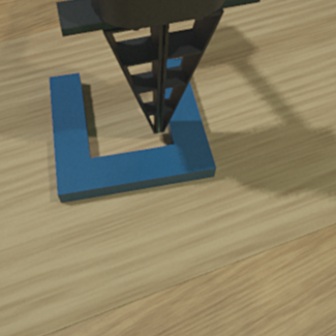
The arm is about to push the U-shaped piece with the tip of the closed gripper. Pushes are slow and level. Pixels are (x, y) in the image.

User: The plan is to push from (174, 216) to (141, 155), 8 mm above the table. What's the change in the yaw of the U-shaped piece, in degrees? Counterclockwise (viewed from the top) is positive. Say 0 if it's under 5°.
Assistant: 0
